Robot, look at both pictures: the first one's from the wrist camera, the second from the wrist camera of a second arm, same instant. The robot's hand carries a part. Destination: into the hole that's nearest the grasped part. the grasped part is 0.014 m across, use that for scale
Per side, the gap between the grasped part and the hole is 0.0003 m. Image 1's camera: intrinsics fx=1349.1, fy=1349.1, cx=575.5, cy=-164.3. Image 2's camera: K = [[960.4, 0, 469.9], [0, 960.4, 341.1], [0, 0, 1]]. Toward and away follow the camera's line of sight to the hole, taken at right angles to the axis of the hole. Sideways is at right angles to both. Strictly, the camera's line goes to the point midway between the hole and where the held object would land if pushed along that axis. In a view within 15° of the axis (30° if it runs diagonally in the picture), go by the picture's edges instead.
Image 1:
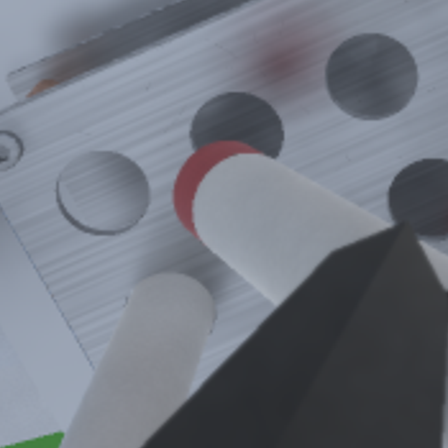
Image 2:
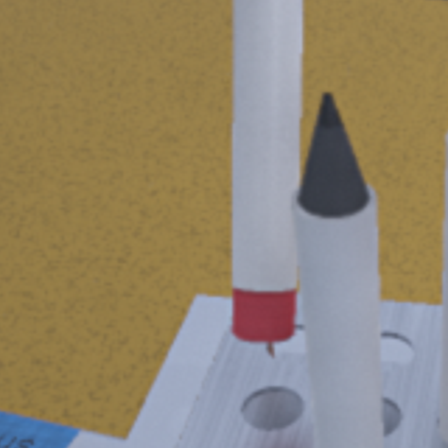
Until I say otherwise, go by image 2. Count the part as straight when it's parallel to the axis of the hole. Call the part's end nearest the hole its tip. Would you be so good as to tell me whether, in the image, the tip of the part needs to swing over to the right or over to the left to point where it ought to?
It needs to swing 8° over to the right.

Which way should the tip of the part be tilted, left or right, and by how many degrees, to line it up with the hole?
Right, 8 degrees

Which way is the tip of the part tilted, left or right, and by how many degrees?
Left, 8 degrees

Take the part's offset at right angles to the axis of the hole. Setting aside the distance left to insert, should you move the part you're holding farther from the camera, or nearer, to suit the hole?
Nearer

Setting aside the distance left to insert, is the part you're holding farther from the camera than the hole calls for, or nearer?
Farther

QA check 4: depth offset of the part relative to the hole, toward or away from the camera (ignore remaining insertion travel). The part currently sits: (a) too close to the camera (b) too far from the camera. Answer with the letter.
b

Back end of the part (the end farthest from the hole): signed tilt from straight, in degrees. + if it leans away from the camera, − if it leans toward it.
28°

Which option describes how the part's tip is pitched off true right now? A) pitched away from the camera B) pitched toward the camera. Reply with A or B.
B
